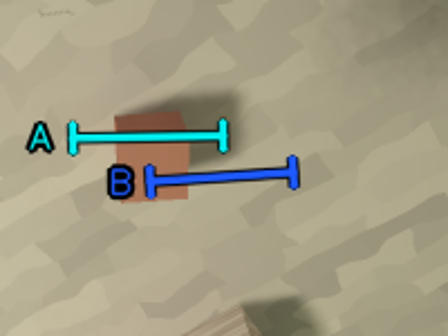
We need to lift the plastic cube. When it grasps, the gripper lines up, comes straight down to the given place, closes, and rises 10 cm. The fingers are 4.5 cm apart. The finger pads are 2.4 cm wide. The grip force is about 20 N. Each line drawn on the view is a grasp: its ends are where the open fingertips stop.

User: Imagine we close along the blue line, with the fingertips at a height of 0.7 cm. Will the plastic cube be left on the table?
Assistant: Yes
